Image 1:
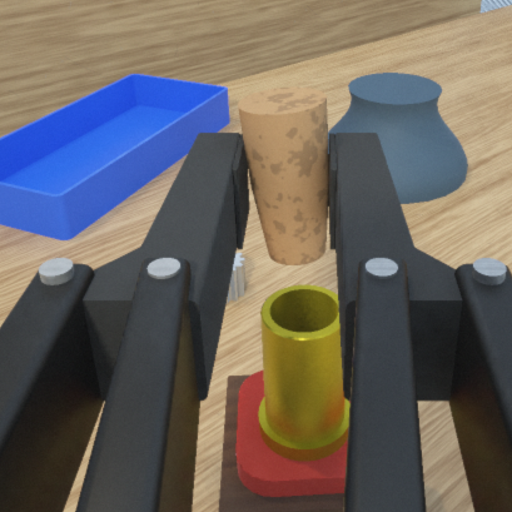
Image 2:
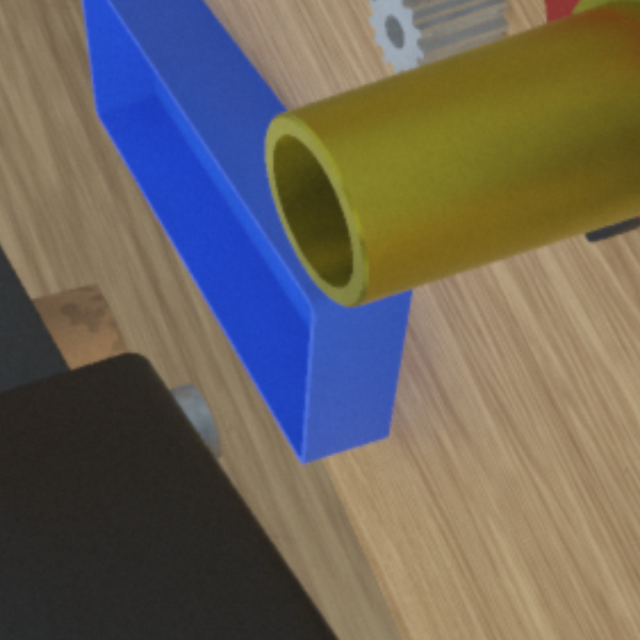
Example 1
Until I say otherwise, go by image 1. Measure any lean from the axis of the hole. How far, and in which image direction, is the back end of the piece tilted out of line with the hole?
4.3° to the left
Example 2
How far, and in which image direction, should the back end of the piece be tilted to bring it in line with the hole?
4.3° to the right
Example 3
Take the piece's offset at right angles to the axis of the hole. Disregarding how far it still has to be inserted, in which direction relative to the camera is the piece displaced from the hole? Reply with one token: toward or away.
toward
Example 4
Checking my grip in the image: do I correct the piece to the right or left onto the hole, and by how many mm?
Right, 1.5 mm
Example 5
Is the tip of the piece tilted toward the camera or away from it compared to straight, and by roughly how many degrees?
Toward the camera, 3.4°
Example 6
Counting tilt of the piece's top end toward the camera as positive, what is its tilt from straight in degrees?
-3.4°
